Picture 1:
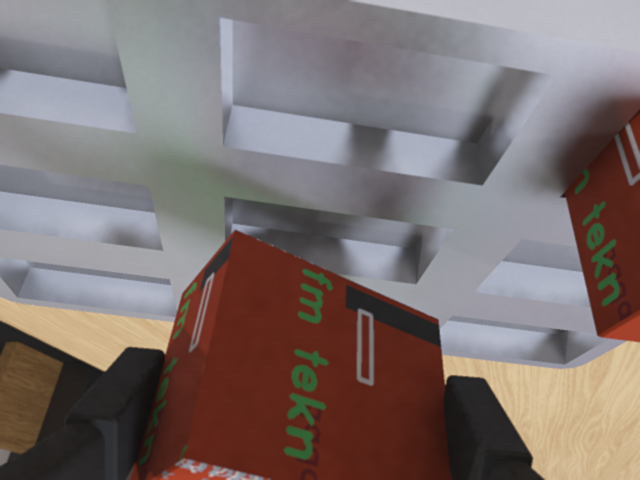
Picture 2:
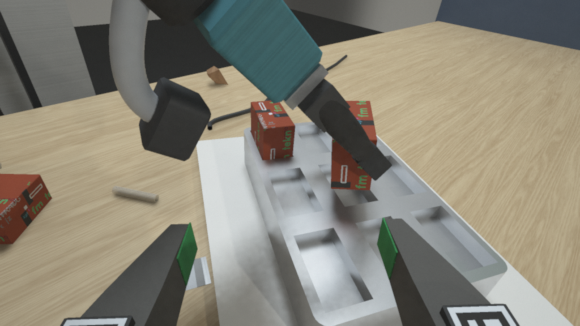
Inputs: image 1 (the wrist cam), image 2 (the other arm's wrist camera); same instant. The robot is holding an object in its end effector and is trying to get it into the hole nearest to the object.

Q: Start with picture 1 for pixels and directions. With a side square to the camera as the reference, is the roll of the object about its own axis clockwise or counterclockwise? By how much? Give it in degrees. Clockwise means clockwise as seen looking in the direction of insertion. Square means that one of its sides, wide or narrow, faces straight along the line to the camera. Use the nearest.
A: clockwise, 30°
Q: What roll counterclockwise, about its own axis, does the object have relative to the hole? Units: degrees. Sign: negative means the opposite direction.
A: -24
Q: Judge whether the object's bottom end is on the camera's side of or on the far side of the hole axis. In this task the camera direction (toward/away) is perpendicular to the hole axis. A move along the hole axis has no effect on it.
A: camera's side
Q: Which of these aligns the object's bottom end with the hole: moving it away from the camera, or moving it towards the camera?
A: away
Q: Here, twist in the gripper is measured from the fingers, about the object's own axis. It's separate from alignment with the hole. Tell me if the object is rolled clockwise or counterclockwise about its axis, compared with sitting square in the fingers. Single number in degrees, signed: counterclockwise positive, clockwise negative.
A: -30
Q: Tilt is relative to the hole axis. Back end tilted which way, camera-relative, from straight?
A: Toward the camera.
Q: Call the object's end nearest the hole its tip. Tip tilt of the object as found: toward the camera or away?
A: As found, the tip is tilted 8° away from the camera.
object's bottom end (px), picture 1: x=311, y=304
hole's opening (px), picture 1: x=330, y=245
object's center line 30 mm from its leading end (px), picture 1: x=300, y=433
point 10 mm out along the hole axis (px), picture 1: x=328, y=279
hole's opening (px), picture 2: x=346, y=181
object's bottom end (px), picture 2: x=349, y=166
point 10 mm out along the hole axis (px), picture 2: x=348, y=172
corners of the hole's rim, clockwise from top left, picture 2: x=318, y=165, x=347, y=161, x=378, y=200, x=344, y=206
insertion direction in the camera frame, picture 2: [-0.08, 0.81, 0.58]
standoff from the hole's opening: 19 mm
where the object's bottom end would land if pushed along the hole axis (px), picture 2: x=344, y=185
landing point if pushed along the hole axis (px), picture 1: x=317, y=236
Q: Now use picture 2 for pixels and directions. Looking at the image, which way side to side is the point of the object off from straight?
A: Right
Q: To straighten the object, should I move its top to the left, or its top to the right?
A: Top to the right
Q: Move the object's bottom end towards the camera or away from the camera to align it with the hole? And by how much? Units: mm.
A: away, 5 mm
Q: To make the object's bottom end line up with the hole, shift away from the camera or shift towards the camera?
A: away
